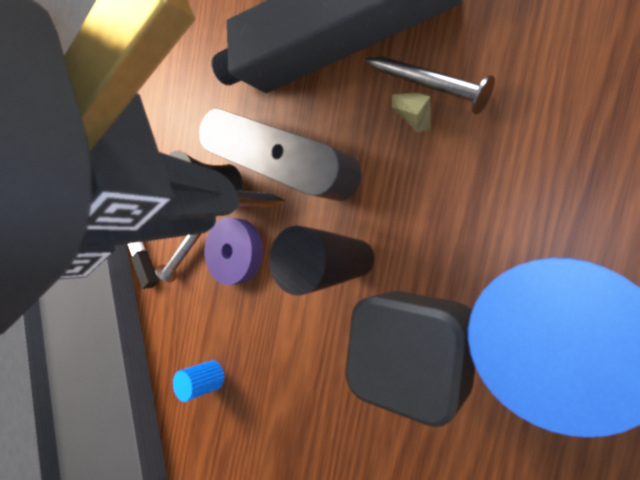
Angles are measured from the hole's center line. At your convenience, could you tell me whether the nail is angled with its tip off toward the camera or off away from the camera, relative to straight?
Toward

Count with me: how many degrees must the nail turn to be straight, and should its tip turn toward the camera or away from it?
4.2 degrees, away from the camera.

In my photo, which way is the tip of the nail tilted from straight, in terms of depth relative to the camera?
Toward the camera

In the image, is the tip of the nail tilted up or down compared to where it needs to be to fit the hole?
up

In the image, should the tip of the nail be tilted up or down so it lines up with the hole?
down

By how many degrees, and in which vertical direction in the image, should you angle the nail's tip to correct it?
4.7° down

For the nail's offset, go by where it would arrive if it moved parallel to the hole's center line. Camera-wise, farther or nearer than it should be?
Nearer

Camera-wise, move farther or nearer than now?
Farther

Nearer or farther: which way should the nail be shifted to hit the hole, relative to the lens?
Farther

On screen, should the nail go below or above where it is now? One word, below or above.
above

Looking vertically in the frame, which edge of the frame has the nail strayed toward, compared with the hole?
The bottom edge

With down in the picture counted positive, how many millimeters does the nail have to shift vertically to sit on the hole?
-19.3 mm
